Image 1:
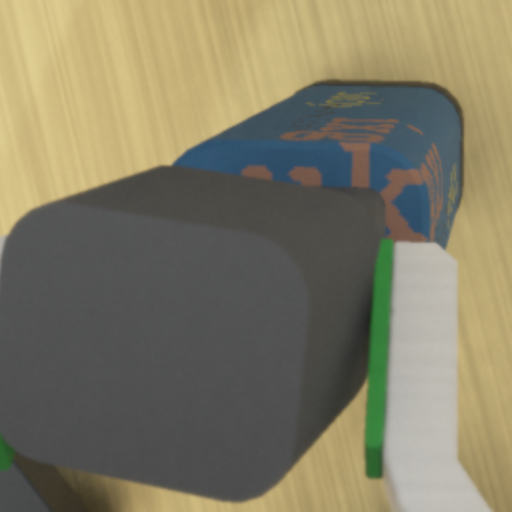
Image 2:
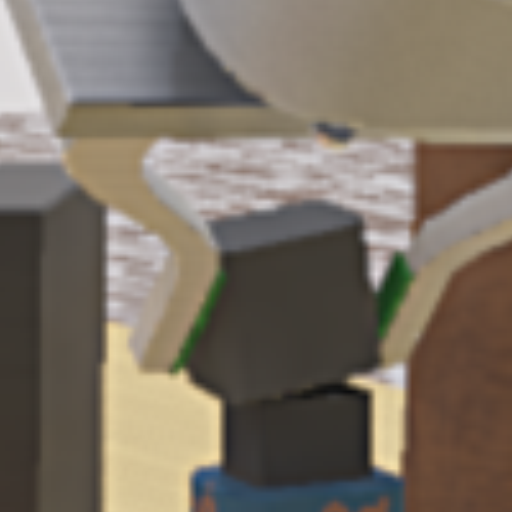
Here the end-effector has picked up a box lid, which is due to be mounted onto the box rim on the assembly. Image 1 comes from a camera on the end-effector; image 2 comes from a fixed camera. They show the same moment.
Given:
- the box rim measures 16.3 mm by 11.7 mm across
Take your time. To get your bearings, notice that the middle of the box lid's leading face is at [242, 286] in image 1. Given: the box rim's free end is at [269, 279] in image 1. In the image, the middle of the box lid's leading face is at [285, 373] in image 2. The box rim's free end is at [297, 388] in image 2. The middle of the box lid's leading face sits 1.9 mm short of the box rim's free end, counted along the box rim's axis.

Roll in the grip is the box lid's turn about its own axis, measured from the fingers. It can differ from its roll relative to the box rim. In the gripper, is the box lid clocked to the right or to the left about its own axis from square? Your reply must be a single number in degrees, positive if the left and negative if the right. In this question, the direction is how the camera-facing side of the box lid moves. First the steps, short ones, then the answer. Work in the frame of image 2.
Across its leading end, its midline runs from [201, 393] to [367, 354]
Square in the fingers, that would run from [205, 395] to [363, 352]
So it's rolled about 5° to the left
Answer: 5
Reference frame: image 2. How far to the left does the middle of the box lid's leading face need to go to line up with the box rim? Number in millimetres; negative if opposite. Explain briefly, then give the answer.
Leading end at [285, 373], box rim at [297, 388]
Gap along the axis ≈ 1.9 mm
Pushed straight on, it lands at [284, 389]
Its miss has a component of 12.4 px to the left
Scale that way ≈ 8.27 px/mm
Offset = 12.4 / 8.27 = 1.5 mm
Answer: -1.5
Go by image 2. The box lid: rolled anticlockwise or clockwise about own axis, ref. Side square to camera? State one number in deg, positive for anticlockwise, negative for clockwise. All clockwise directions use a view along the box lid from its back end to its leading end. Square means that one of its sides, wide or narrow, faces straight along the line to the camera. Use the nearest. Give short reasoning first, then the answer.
Across its leading end, its midline runs from [201, 393] to [367, 354]
Square to the camera, that would run from [195, 385] to [374, 361]
So it's rolled about 20° anticlockwise
Answer: 20
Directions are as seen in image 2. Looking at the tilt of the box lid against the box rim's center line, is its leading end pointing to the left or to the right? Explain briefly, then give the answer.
Leading end at [285, 373]
10 mm back along its center line: [274, 291]
If it were straight, that would be at [285, 289]
The difference has a component of 11.3 px to the left
At about 8.26 px/mm, that's 11.3 / 8.26 = 1.4 mm
Its back end leans asin(1.4 / 10) = 8° that way, so its leading end points to the right
Answer: right
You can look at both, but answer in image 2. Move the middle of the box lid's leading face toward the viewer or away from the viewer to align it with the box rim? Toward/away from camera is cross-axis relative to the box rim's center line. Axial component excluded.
away
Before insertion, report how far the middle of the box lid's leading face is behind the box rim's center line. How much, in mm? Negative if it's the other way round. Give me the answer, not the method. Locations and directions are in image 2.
-1.0
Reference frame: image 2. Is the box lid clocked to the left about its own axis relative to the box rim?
yes
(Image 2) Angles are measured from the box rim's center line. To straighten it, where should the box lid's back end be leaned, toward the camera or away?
It should be leaned away from the camera.
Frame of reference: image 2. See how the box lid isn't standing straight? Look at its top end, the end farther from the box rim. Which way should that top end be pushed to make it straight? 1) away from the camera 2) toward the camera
1
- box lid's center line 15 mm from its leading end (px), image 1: [161, 337]
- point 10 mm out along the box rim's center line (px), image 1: [243, 311]
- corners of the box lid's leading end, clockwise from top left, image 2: [176, 378], [339, 340], [395, 368], [227, 408]
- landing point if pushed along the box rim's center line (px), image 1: [247, 280]
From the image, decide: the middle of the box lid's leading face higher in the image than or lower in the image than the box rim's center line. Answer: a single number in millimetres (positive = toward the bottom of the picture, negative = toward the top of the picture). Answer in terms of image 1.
0.1
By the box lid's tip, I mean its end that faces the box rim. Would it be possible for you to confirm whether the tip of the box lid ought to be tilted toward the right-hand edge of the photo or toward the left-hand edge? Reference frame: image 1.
It ought to be tilted toward the left-hand edge.
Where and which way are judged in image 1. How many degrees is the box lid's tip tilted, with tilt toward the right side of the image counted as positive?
9°
